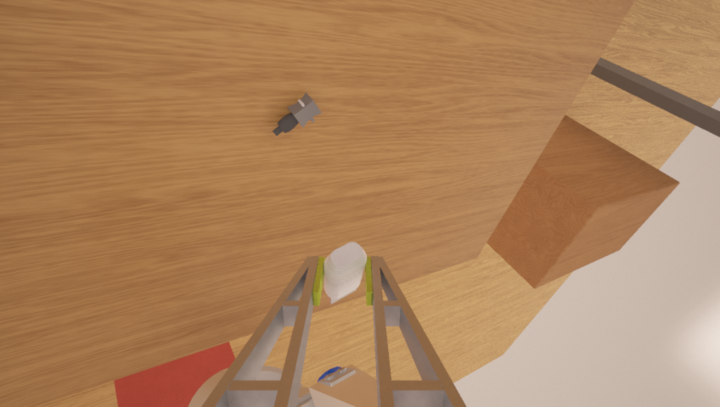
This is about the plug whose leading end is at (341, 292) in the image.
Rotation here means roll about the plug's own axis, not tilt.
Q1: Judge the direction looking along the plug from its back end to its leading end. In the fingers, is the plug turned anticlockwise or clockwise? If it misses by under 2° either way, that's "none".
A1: anticlockwise
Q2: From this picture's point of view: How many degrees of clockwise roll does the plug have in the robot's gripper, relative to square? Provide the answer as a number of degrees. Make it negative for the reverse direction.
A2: -30.5
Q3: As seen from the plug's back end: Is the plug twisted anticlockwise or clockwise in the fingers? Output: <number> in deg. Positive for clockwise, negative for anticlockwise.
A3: -30.5
